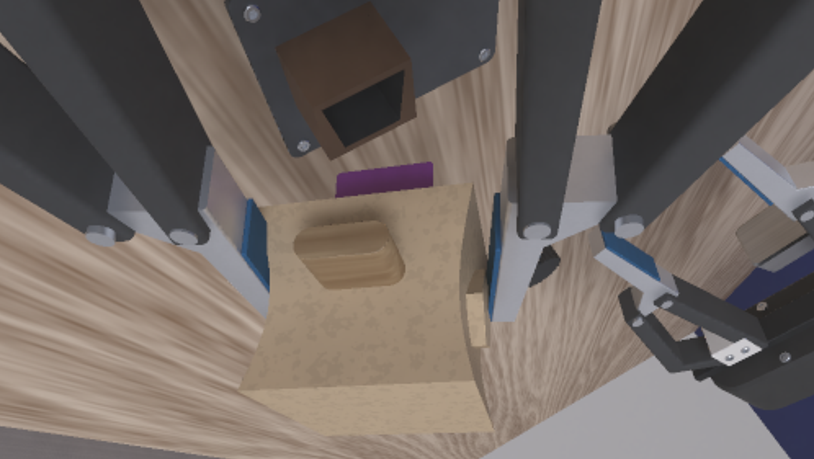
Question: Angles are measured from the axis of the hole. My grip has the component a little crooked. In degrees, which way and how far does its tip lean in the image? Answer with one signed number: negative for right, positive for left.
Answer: -29°

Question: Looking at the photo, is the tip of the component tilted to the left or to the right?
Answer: To the right.

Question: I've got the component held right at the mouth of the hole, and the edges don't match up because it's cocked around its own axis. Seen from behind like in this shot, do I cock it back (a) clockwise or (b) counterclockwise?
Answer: a

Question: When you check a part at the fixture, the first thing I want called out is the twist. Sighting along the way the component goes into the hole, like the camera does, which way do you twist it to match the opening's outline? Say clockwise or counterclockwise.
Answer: clockwise

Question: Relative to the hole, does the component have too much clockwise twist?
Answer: No.

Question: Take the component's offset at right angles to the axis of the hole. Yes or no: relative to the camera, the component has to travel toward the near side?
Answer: No

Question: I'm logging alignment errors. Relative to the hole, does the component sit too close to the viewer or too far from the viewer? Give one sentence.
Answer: It sits too close to the viewer.

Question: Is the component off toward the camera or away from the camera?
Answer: toward the camera

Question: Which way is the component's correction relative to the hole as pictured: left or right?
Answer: Right

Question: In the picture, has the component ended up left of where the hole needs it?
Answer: Yes

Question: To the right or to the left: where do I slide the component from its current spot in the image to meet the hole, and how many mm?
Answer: To the right, 5.3 mm
